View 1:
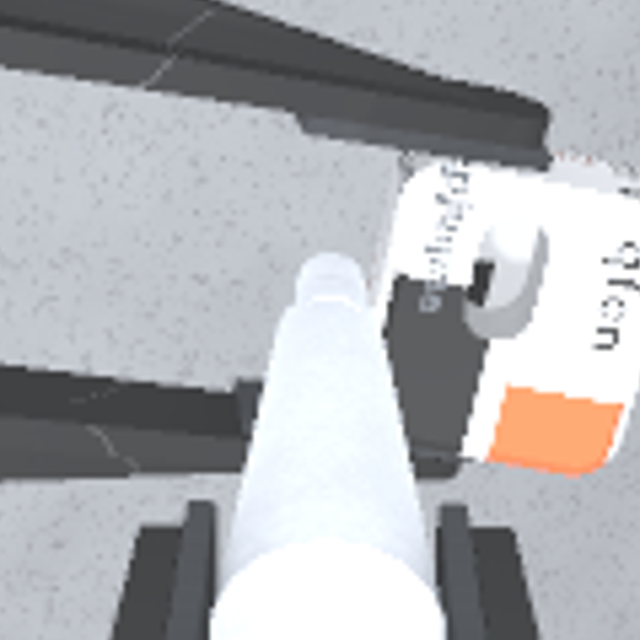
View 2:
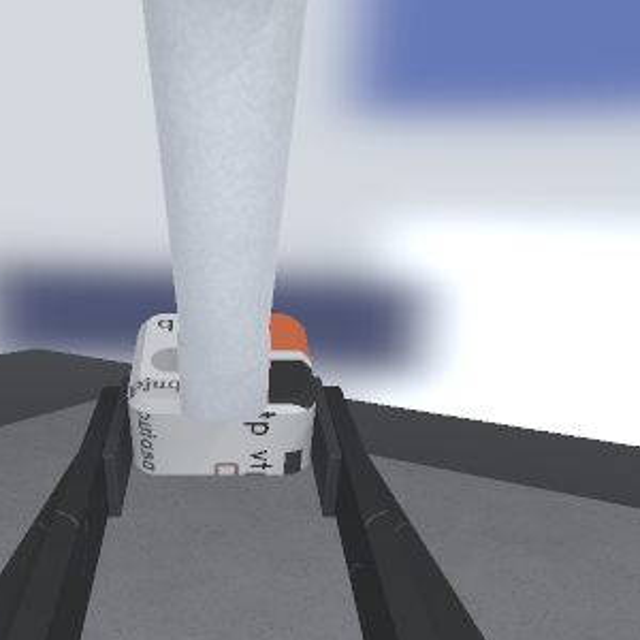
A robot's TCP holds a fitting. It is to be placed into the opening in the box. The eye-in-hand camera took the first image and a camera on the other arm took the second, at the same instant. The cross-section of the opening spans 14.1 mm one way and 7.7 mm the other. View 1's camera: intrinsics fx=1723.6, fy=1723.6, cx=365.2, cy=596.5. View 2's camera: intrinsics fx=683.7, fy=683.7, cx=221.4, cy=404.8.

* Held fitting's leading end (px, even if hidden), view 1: (328, 312)
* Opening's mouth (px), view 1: (507, 279)
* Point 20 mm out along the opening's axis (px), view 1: (525, 349)
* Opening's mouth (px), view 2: (190, 359)
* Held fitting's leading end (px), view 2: (223, 407)
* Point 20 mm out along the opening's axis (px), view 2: (186, 256)
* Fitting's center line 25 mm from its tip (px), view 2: (224, 259)
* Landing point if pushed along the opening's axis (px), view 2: (223, 425)
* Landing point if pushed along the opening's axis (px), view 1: (329, 300)

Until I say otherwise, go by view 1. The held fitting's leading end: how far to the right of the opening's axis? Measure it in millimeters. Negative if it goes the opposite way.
-19

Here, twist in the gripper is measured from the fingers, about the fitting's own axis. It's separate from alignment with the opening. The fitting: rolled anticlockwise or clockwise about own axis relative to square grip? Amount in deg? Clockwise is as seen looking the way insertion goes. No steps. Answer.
3.0° clockwise

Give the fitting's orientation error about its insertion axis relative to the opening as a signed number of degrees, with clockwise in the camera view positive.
-7.6°
